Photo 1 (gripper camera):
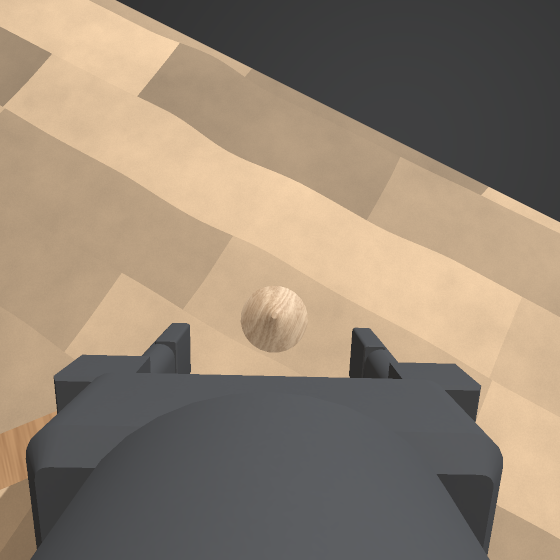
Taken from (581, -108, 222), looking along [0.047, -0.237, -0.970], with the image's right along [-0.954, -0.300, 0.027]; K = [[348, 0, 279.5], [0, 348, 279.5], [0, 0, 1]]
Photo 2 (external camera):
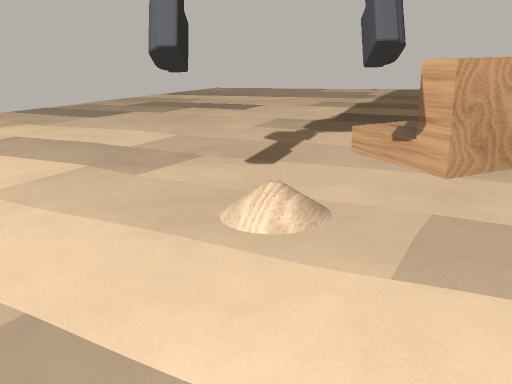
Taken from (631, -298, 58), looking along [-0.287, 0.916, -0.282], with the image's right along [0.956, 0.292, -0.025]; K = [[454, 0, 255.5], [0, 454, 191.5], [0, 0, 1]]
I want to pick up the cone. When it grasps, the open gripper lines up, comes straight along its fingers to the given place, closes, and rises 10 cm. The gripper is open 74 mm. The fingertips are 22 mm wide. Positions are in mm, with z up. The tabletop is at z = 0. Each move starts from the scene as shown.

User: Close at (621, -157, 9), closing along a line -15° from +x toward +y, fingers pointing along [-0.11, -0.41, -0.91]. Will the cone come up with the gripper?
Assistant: No

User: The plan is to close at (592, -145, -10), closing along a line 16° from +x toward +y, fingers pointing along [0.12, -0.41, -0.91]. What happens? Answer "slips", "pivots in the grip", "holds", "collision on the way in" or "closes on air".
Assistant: collision on the way in
